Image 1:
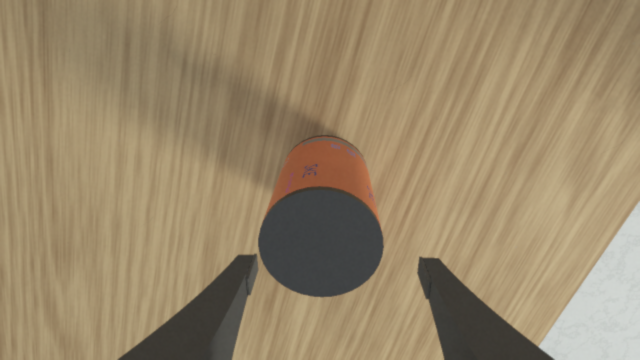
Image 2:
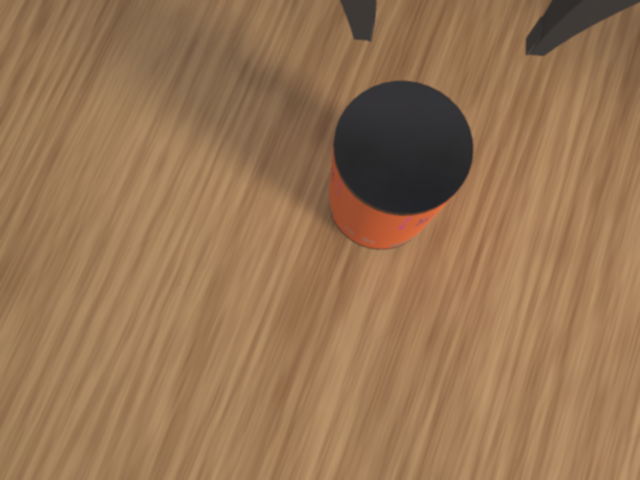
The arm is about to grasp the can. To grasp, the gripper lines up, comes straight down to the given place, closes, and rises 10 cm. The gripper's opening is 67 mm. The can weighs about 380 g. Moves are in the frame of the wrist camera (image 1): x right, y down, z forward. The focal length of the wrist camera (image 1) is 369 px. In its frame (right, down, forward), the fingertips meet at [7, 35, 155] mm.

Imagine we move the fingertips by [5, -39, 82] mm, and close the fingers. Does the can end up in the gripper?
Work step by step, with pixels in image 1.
Open fingertips: [287, 173] and [391, 174]
Their height above the table: 75 mm
Way in: a finger hits the can at [279, 203].
Answer: No

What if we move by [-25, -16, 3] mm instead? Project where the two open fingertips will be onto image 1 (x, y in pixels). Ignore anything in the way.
[200, 222] and [357, 224]

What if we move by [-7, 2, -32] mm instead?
[221, 287] and [422, 291]
